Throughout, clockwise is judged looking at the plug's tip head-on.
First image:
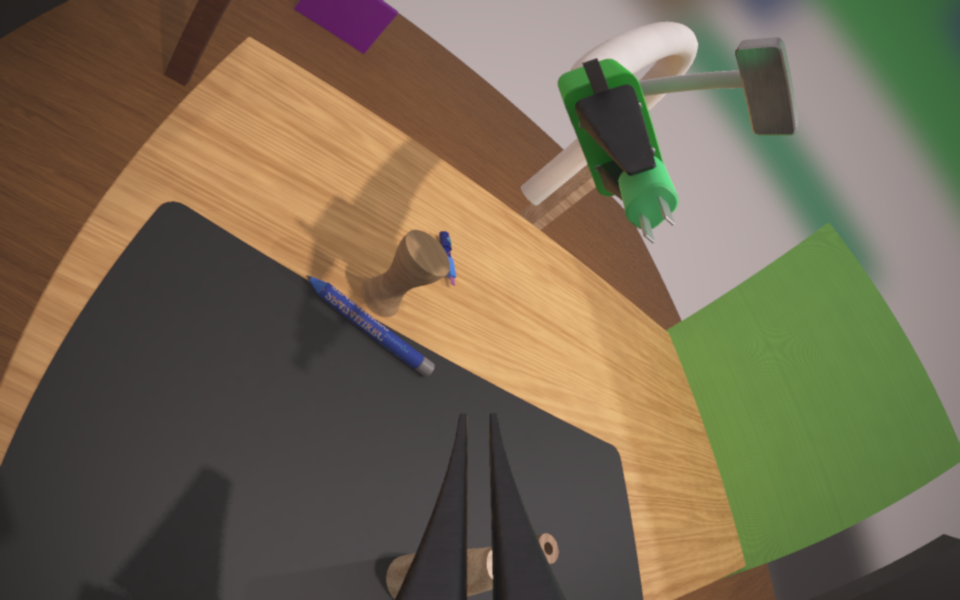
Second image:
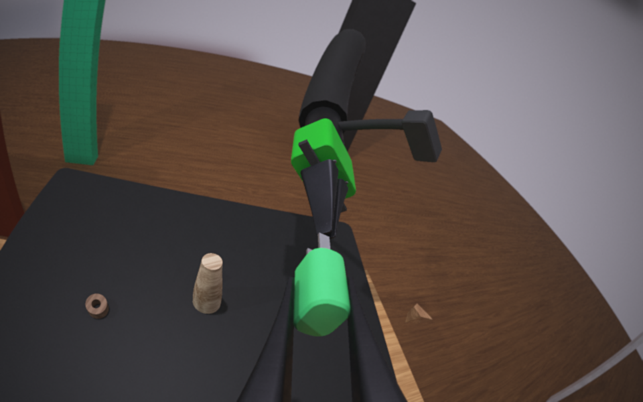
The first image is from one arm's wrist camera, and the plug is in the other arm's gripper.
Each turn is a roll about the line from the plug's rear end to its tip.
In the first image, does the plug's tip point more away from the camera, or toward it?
Toward
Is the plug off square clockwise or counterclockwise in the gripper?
Counterclockwise
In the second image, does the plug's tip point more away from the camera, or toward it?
Away
